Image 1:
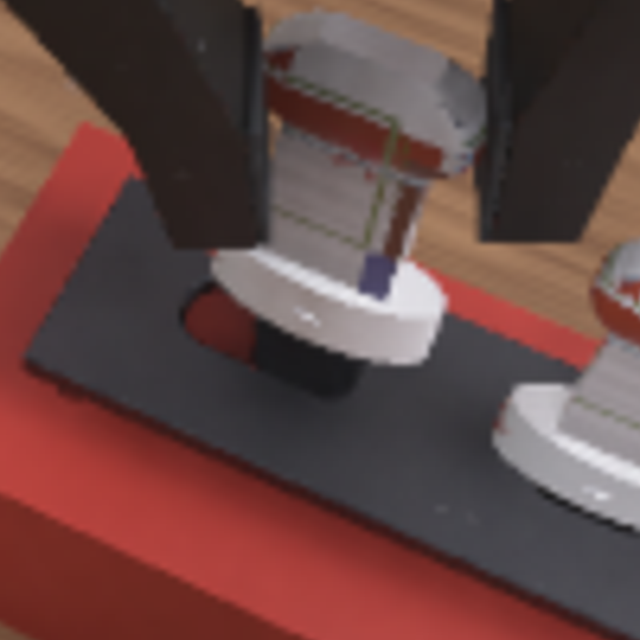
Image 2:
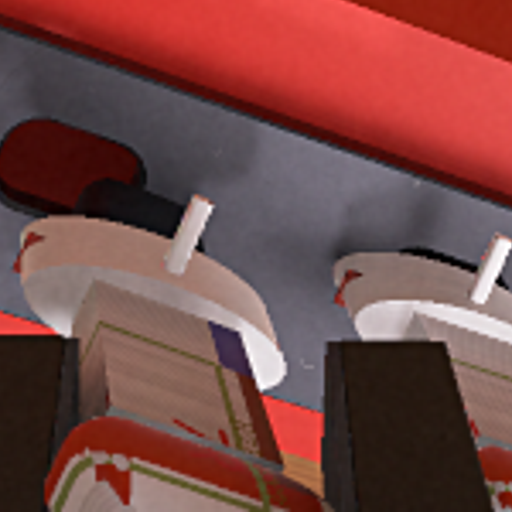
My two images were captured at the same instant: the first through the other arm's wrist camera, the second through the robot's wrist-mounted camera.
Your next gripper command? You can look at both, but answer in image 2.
Swing the held component's rear end 3° away from the camera, pivoting on its tip. Shift the held component 6.3 mm left and 7.1 mm towards the camera. Then push it straight in.

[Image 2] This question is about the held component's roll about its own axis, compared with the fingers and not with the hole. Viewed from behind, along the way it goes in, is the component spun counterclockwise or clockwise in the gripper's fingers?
clockwise

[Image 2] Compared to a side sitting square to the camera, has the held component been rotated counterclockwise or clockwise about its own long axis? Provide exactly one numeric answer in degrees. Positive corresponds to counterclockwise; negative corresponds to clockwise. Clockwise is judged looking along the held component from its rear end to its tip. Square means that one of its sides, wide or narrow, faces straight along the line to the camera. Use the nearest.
-36
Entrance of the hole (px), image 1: (248, 322)
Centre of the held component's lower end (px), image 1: (304, 361)
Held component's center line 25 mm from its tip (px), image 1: (331, 256)
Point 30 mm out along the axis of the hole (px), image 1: (277, 199)
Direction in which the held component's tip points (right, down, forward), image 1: [0.01, 0.48, 0.88]
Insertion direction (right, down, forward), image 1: [-0.01, 0.44, 0.90]
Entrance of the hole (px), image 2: (68, 176)
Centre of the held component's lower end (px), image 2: (133, 221)
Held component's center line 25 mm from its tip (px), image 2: (156, 332)
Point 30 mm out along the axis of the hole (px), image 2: (91, 317)
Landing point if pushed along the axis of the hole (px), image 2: (132, 219)
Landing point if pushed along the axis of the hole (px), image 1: (304, 364)

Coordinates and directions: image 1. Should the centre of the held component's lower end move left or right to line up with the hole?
Left

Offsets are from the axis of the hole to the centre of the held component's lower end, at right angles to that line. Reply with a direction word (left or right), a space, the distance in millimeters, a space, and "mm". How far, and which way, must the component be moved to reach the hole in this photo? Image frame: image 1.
left 8.6 mm
